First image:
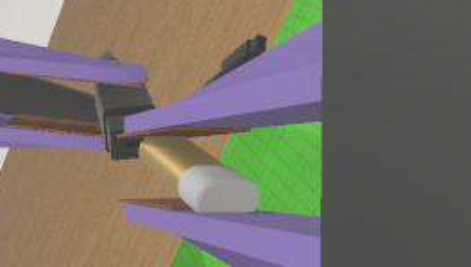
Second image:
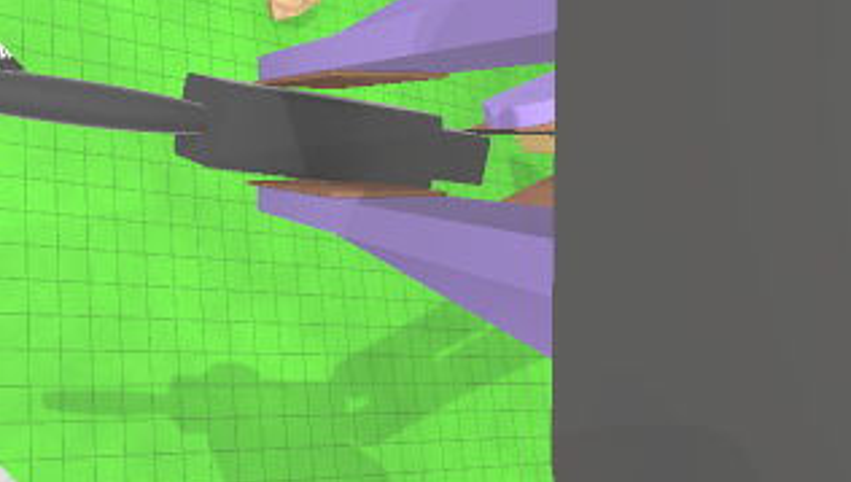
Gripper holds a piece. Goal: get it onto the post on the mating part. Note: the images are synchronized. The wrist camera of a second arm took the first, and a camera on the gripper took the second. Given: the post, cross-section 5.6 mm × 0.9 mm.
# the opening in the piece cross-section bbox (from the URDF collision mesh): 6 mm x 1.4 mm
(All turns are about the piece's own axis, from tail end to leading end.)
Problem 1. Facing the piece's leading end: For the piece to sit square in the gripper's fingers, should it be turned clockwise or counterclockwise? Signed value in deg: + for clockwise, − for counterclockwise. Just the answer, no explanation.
9
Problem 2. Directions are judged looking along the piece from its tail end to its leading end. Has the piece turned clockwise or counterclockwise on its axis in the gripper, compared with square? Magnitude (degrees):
9° clockwise
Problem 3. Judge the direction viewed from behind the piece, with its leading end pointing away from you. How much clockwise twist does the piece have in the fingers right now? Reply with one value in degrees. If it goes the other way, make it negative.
9
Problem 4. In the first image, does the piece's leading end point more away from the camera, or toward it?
toward
